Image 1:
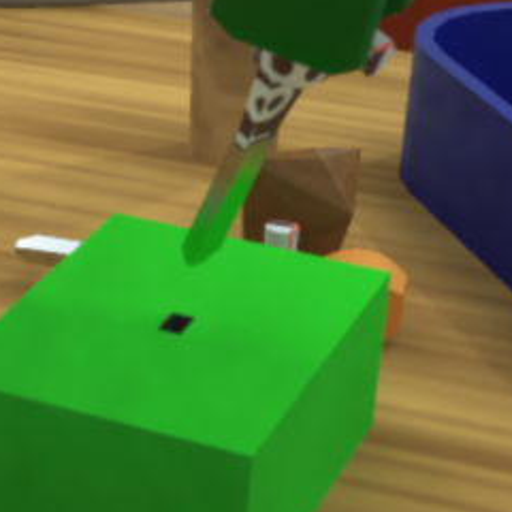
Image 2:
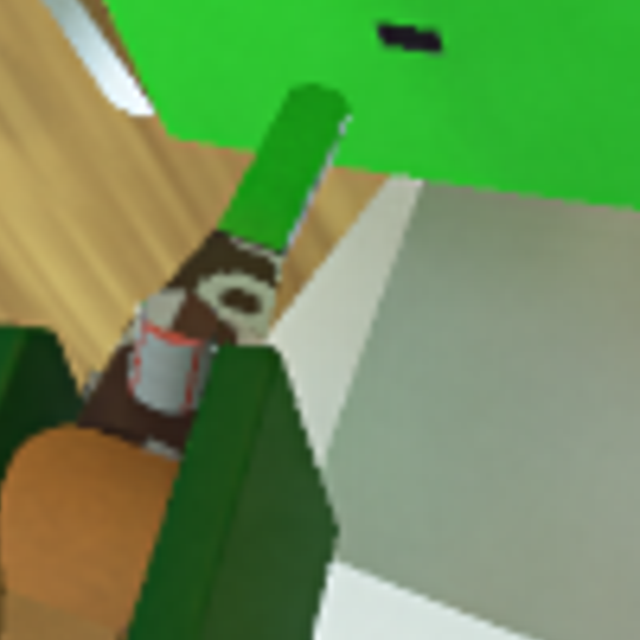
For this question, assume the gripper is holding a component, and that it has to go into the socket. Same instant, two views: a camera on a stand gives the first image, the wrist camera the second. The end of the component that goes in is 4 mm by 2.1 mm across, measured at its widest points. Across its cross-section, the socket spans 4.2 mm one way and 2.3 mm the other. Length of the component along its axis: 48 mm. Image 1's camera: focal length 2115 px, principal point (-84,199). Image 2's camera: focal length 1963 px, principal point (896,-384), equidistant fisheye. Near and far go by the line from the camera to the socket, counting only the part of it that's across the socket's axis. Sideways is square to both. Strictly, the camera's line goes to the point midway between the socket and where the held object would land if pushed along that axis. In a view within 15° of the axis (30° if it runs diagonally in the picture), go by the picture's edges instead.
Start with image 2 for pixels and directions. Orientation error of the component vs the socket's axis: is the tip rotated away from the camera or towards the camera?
away
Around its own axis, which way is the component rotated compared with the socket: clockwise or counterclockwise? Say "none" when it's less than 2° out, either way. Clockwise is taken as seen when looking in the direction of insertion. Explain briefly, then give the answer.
Across its tip, its midline runs from (312,88) to (340,98)
Matched to the socket, that would run from (312,93) to (340,94)
So it's rolled about 20° clockwise
So: clockwise
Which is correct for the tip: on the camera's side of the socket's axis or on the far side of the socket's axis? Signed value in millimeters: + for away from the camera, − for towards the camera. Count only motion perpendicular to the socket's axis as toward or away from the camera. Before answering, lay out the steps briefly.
Image 2: tip at (326,93), socket at (409,38)
Image 1: tip at (193,262), socket at (176,323)
Let g be the gap along the axis, d the offset away from image 2's camera, and s the offset to the right in image 2
s ≈ -3.6 mm
In image 2 it looks 5.3 mm out along the axis: 0.82 g + 0.57 d + 0.01 s = 5.3
In image 1 it looks 1.3 mm across the axis (right is positive): -0.7 d - 0.71 s = 1.3
Solving: g = 5.3 mm, d = 1.8 mm
So: +1.8
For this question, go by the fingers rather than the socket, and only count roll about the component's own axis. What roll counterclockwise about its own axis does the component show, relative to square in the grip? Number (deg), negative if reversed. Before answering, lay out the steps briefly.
Across its tip, its midline runs from (312,88) to (340,98)
Square in the fingers, that would run from (312,93) to (340,94)
So it's rolled about 20° clockwise
So: -20
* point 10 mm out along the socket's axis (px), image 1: (183,233)
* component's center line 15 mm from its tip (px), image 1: (247,151)
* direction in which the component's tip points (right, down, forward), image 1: [-0.27, 0.74, 0.62]
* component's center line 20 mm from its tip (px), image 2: (232,281)
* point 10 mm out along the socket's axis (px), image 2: (361,162)
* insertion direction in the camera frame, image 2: [0.14, -0.62, 0.77]
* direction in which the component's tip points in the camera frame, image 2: [0.01, -0.31, 0.95]
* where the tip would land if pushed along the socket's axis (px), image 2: (352,31)
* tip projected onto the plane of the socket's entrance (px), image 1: (190,308)
